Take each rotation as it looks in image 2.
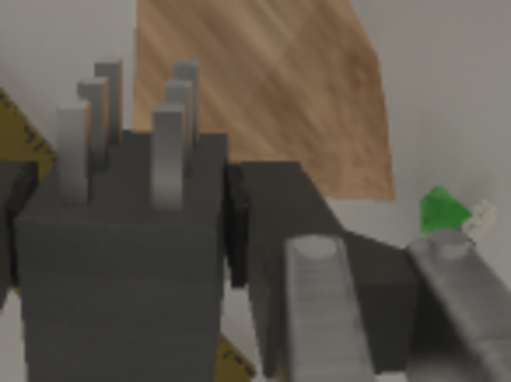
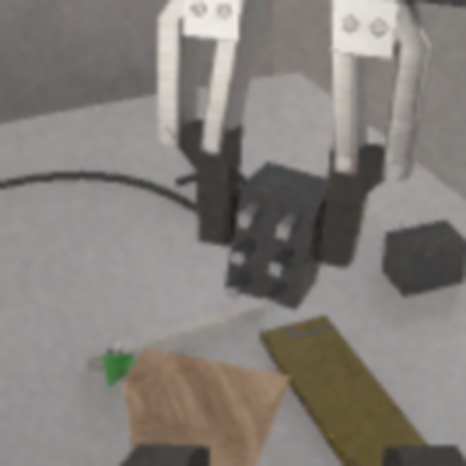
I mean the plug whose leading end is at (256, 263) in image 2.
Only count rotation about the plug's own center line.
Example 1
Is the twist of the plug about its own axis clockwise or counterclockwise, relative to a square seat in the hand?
clockwise
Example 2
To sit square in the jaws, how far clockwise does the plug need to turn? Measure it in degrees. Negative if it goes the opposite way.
-7
